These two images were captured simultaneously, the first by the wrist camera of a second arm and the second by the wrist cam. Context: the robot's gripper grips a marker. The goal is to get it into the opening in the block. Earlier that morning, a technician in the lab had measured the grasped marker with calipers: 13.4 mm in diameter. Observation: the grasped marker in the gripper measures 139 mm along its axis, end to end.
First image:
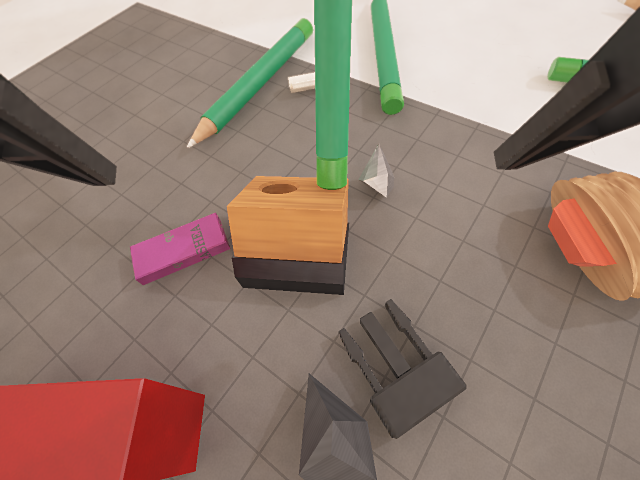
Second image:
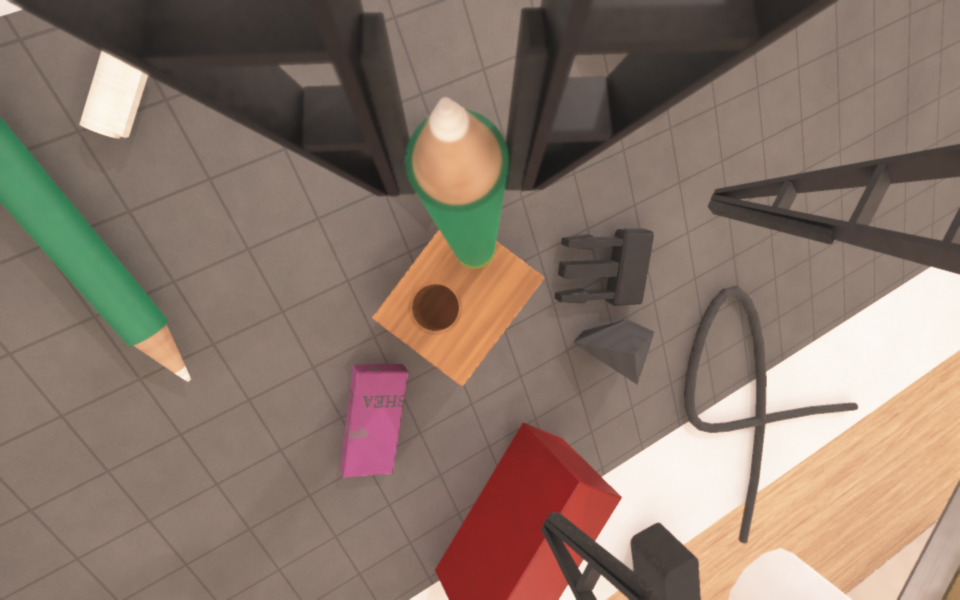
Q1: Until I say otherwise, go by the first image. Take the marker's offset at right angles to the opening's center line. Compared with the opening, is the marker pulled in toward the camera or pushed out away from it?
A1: Pulled in

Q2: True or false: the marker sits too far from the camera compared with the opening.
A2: False

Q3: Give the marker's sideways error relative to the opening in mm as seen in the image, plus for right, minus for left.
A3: +24 mm

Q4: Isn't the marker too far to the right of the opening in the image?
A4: Yes

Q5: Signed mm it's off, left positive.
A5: -24 mm
